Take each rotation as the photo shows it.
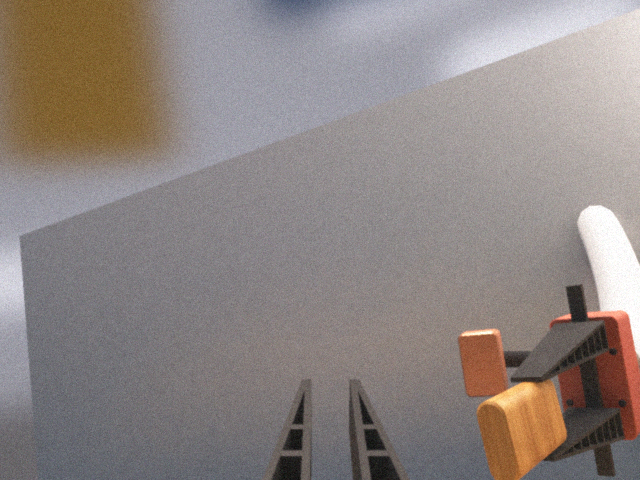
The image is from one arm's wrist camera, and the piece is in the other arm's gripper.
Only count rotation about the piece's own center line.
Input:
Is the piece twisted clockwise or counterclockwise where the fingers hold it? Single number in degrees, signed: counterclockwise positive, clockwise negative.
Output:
6
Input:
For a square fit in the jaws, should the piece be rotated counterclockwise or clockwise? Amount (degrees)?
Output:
Clockwise, 6°
